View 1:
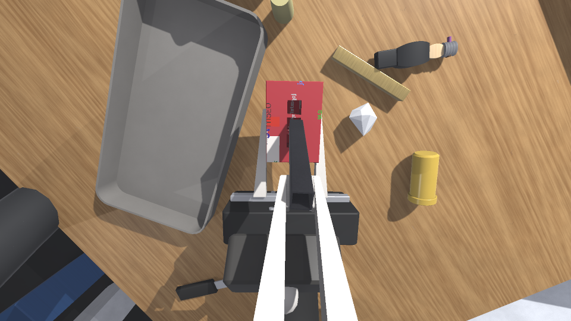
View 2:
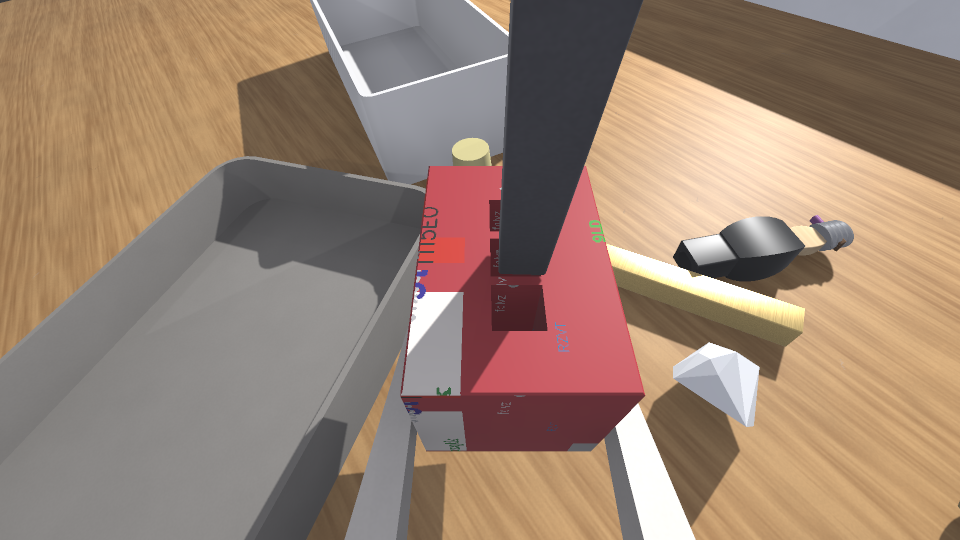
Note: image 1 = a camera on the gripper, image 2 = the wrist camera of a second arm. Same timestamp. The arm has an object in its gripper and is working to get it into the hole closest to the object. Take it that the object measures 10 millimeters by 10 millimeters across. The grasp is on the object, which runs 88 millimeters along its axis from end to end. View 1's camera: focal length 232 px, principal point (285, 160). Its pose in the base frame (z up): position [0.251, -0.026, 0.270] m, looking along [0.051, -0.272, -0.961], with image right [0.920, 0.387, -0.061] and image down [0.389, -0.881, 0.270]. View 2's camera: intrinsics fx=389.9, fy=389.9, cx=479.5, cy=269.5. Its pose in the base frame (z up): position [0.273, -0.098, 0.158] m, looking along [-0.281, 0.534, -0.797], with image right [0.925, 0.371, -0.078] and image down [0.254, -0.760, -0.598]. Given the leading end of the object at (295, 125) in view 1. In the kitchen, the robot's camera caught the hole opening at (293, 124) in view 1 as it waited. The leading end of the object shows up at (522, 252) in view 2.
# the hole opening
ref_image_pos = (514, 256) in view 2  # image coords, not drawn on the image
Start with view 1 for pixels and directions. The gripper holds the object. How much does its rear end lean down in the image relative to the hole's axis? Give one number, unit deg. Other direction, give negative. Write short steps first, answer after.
Tip at (295, 125)
50 mm back along its center line: (298, 158)
If it were straight, that would be at (301, 136)
The difference has a component of 22.0 px down in the image
At about 1.73 px/mm, that's 22.0 / 1.73 = 12.7 mm
Its rear end leans asin(12.7 / 50) = 15° that way, so its tip points up in the image
Answer: 15
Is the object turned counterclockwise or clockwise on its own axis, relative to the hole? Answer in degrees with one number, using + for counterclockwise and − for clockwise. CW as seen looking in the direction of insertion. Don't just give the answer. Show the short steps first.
Across its tip, its midline runs from (289, 125) to (302, 126)
Matched to the hole, that would run from (289, 125) to (302, 125)
So it's rolled about 2° clockwise
Answer: -2
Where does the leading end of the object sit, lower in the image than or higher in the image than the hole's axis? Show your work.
Tip at (295, 125), hole at (293, 124)
Gap along the axis ≈ 2.2 mm
Pushed straight in, it lands at (295, 125)
Its miss has a component of 0.9 px down in the image
Scale that way ≈ 1.3 px/mm
Offset = 0.9 / 1.3 = 0.7 mm
Answer: Lower
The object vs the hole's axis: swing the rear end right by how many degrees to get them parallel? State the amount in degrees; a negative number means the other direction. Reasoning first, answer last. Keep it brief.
Tip at (295, 125)
50 mm back along its center line: (298, 158)
If it were straight, that would be at (301, 136)
The difference has a component of 2.4 px left
At about 1.77 px/mm, that's 2.4 / 1.77 = 1.4 mm
Its rear end leans asin(1.4 / 50) = 2° that way, so its tip points right
Answer: 2
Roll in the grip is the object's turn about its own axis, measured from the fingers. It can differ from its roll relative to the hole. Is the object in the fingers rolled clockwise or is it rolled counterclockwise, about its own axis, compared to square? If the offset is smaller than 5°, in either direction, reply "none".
none
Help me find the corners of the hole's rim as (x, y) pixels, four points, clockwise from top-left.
(287, 117), (301, 117), (300, 131), (286, 131)
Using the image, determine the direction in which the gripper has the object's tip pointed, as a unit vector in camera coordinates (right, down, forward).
[0.01, -0.50, 0.86]
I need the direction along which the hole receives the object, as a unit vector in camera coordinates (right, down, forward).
[-0.02, -0.27, 0.96]
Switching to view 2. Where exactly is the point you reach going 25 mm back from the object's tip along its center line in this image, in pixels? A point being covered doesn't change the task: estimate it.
(534, 184)
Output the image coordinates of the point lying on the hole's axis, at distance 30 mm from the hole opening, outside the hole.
(528, 136)
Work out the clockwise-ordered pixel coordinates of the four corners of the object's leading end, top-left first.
(499, 231), (545, 232), (546, 275), (498, 273)
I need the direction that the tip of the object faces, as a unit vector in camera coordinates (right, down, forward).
[0.02, 0.38, 0.92]
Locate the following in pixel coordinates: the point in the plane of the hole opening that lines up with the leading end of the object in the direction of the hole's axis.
(521, 259)
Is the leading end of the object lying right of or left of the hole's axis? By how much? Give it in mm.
1.5 mm right
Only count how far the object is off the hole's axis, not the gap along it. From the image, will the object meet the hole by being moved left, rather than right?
Yes
